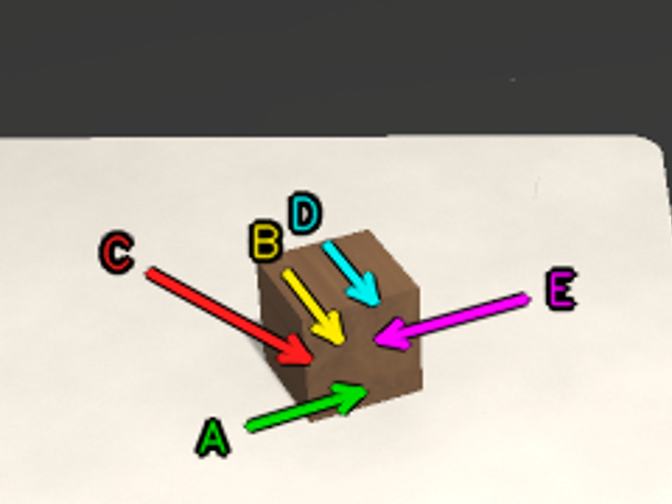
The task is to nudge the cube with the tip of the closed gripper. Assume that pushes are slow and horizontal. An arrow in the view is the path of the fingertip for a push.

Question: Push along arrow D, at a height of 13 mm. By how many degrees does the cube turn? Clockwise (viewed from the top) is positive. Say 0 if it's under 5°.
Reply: 13
